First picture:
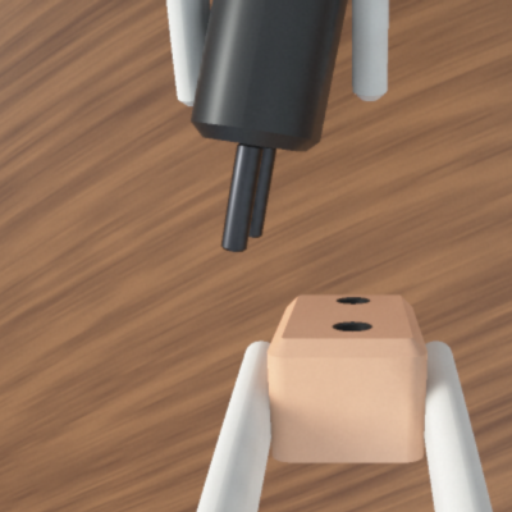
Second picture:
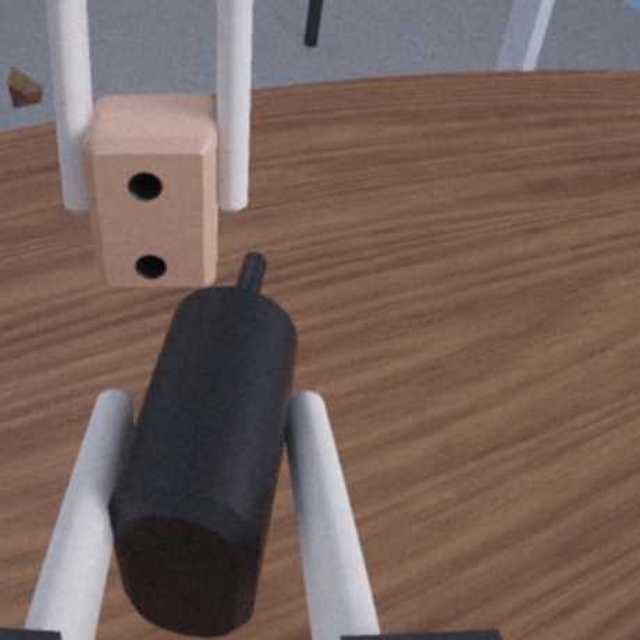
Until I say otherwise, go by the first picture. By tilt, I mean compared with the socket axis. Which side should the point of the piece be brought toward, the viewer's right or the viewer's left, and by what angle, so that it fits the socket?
The viewer's right, 10.7°

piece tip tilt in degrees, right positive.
-10.7

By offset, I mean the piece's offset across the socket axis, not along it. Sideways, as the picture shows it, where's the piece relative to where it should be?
Too far left

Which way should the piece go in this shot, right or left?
It should go right.

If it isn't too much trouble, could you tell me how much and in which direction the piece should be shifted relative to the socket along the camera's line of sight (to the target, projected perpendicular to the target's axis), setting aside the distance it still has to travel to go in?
10 mm toward the camera

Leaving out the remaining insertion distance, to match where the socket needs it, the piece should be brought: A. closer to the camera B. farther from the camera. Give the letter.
A

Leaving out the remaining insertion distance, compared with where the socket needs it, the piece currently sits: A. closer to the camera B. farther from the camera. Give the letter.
B
